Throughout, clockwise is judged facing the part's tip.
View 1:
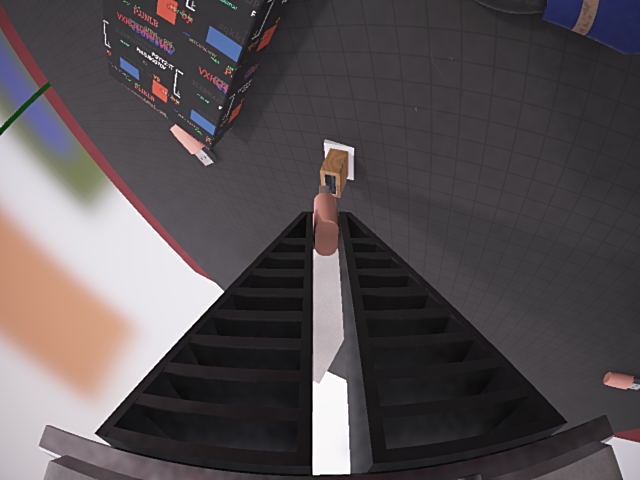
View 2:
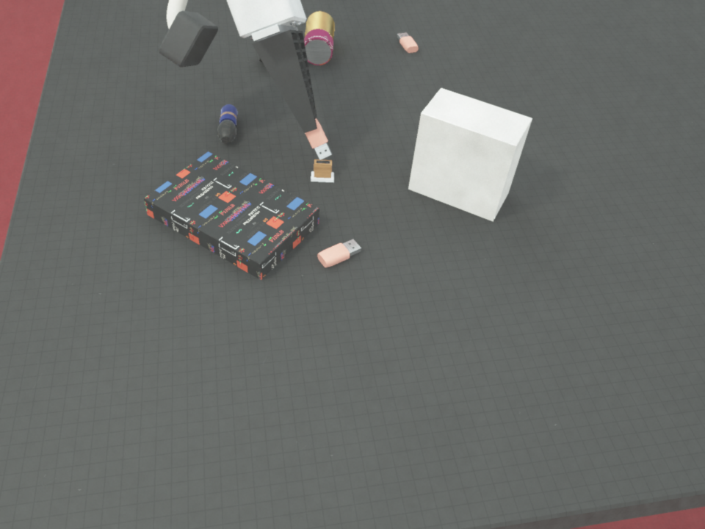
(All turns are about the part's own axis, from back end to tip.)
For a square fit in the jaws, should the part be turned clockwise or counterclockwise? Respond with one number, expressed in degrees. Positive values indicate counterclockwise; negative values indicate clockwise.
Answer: -2
